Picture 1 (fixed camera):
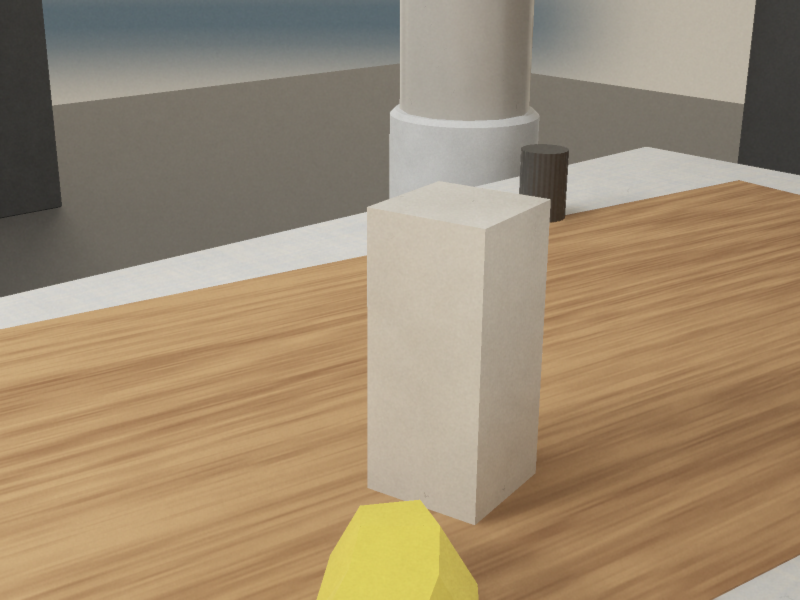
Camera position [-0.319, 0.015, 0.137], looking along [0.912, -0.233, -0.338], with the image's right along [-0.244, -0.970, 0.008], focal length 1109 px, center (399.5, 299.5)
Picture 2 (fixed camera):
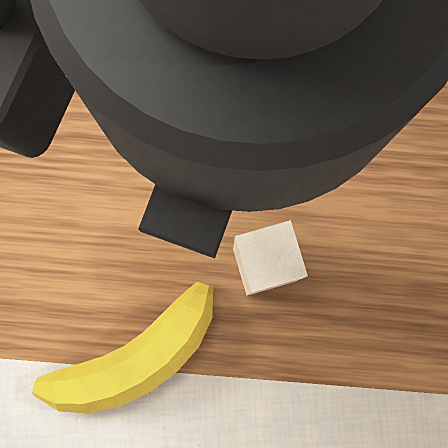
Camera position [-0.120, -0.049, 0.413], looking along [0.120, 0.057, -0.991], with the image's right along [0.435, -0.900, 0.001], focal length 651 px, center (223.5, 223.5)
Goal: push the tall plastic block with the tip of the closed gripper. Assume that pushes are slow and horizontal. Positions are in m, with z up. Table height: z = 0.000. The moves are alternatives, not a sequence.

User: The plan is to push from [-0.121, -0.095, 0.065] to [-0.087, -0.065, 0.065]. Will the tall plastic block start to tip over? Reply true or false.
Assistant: true

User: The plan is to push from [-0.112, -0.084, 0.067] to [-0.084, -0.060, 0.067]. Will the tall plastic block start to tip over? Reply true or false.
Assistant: true
